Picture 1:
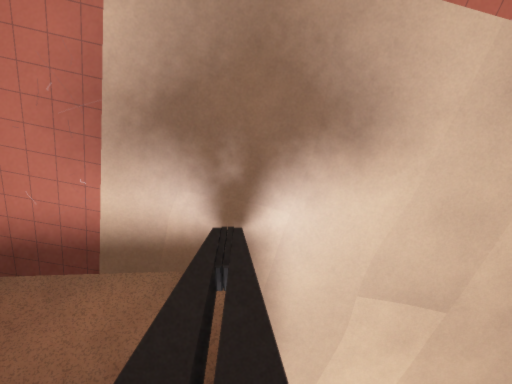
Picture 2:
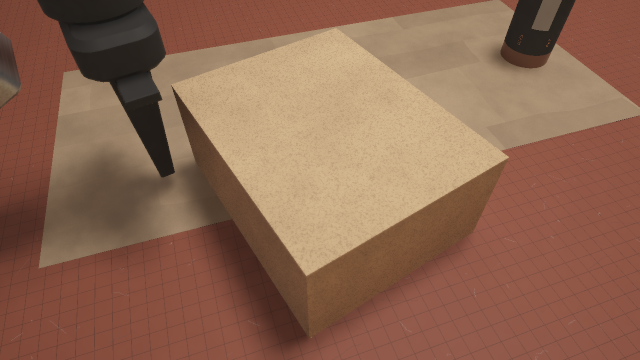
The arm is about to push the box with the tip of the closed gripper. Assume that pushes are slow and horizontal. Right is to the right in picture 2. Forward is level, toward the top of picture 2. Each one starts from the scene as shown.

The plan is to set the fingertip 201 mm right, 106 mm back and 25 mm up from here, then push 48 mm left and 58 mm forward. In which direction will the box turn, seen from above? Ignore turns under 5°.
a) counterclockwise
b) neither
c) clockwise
b

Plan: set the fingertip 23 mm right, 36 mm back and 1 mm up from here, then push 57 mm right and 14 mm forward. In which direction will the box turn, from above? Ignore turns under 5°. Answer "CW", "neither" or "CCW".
neither

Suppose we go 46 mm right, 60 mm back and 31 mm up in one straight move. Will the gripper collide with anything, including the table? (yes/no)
no

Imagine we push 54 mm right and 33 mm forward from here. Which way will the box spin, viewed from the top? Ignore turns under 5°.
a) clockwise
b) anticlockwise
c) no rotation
a

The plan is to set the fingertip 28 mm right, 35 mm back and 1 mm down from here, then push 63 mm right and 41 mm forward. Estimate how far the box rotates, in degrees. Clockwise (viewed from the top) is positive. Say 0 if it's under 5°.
15

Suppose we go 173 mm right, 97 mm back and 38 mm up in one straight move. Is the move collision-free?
No
